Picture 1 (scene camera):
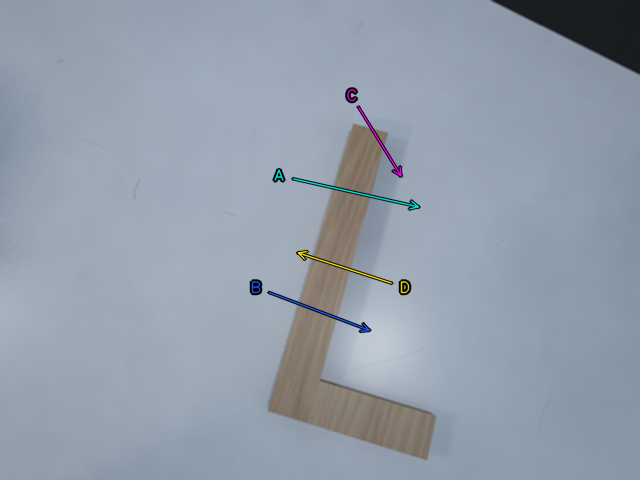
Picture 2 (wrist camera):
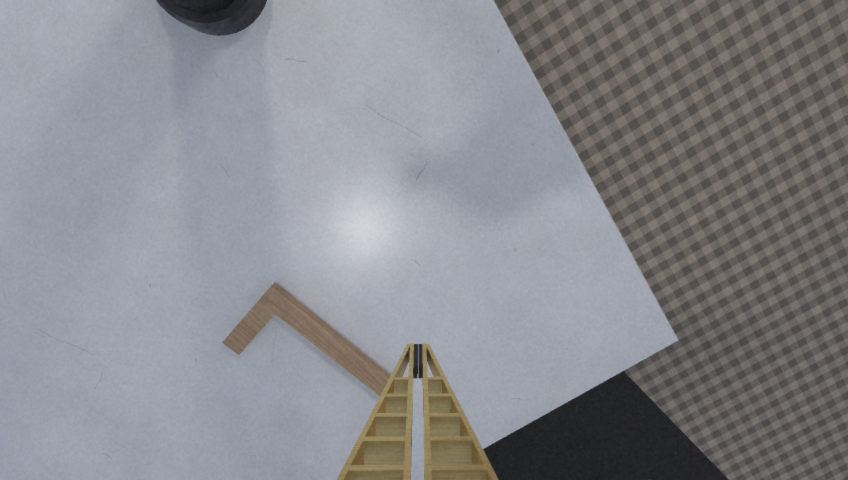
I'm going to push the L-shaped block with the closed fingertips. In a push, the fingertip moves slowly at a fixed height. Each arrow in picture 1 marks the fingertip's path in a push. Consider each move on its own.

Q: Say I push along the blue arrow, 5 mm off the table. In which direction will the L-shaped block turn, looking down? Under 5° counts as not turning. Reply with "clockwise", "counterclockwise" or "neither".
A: counterclockwise

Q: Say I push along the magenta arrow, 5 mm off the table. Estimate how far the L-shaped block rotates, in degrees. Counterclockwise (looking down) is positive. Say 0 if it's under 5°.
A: -12

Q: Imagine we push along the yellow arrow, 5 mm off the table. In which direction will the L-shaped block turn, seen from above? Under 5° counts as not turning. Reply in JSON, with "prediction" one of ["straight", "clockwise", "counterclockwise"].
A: {"prediction": "counterclockwise"}
